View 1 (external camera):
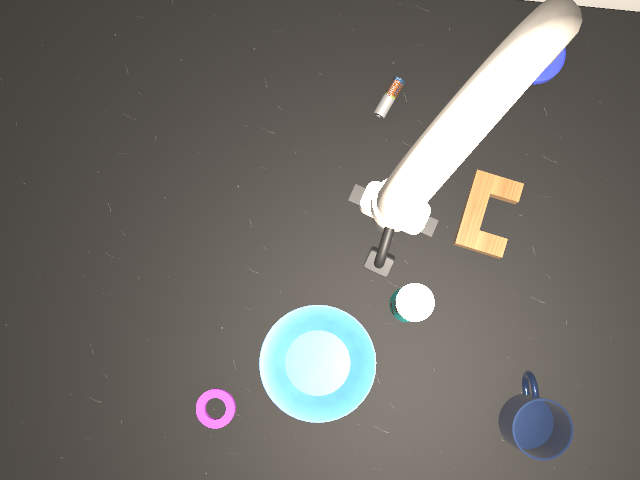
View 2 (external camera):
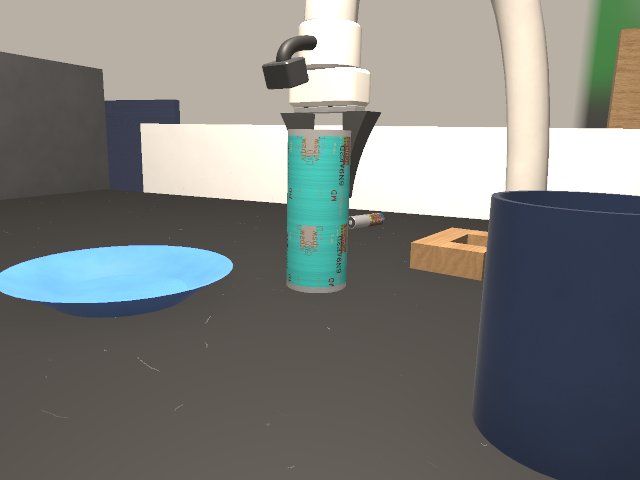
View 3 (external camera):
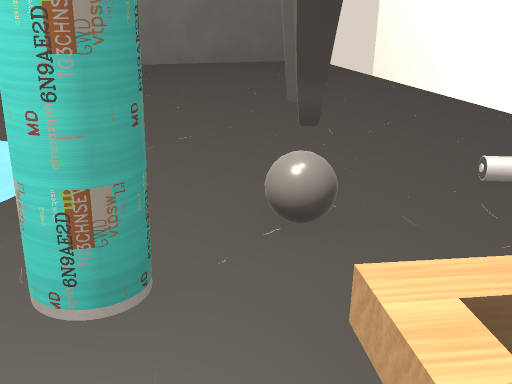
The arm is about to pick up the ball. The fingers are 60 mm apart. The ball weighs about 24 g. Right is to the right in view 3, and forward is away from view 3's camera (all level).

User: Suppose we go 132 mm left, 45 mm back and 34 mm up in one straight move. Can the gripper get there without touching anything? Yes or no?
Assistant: No
